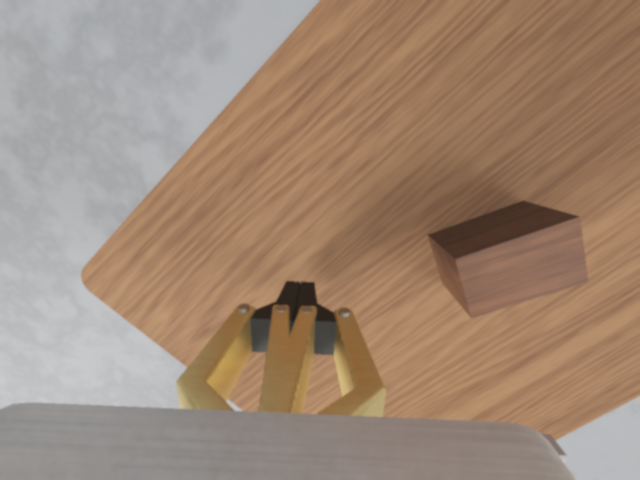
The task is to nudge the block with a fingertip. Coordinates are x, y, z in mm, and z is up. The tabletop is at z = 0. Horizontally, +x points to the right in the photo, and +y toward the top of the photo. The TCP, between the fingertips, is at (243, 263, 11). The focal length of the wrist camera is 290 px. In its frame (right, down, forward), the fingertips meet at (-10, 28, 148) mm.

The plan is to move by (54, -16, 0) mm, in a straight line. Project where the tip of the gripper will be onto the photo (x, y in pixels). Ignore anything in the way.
(403, 322)

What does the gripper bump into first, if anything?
Nothing
